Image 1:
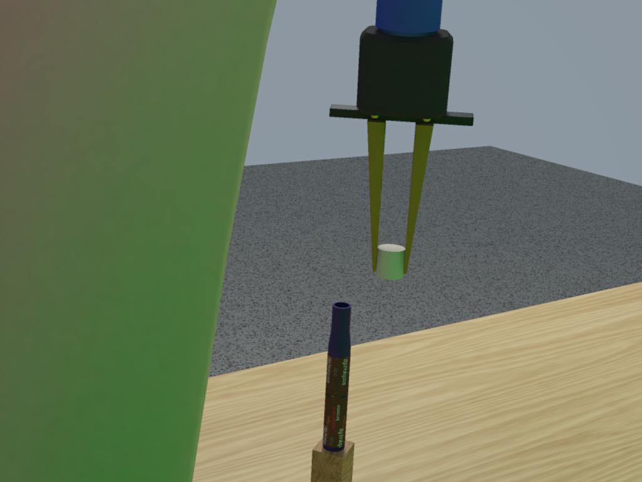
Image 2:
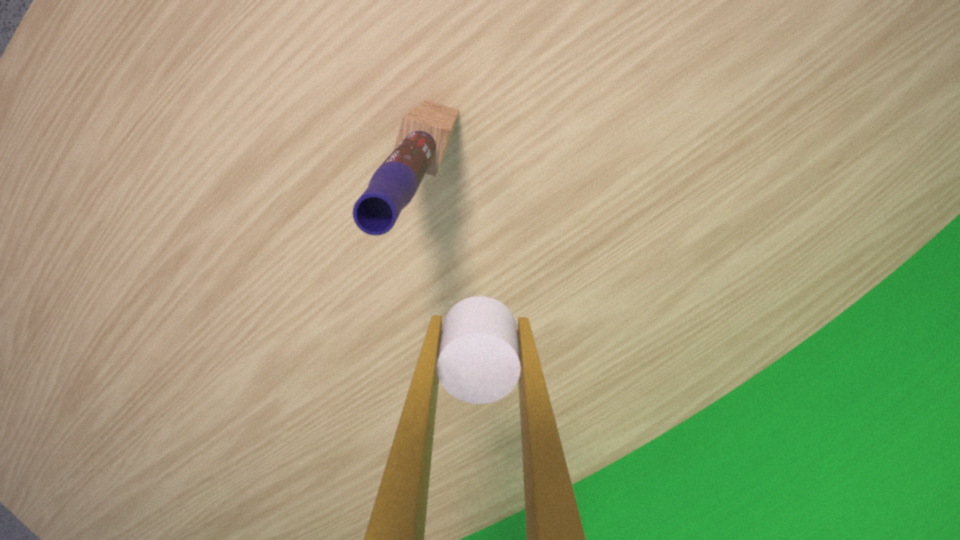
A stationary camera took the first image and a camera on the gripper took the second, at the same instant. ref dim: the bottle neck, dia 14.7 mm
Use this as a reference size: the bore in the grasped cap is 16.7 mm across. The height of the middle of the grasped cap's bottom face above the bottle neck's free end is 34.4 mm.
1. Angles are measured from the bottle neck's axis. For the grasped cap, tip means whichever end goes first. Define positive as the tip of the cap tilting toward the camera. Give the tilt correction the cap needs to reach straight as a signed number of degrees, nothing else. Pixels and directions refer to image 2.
1.8
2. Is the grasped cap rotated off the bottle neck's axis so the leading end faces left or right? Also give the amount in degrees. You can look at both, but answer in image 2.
0.9° right
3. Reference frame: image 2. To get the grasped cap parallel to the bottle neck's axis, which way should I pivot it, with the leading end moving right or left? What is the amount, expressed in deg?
0.9° left
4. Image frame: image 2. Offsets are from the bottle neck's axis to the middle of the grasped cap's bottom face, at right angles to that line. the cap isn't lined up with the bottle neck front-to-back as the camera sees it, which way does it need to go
forward, toward the camera
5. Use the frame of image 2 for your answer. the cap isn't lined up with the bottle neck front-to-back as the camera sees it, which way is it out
back, away from the camera
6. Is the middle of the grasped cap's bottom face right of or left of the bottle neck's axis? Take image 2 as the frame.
right
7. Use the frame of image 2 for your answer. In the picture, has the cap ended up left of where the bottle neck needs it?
No
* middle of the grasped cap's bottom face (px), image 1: (389, 275)
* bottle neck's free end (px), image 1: (341, 305)
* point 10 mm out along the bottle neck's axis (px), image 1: (342, 292)
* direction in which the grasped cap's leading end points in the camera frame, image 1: [-0.05, 0.96, 0.26]
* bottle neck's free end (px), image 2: (374, 214)
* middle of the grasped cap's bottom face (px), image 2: (480, 329)
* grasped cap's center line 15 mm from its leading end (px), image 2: (479, 356)
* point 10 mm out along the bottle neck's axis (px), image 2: (367, 224)
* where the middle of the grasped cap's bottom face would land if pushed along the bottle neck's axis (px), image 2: (481, 277)
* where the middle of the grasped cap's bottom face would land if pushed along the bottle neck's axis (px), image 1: (386, 319)
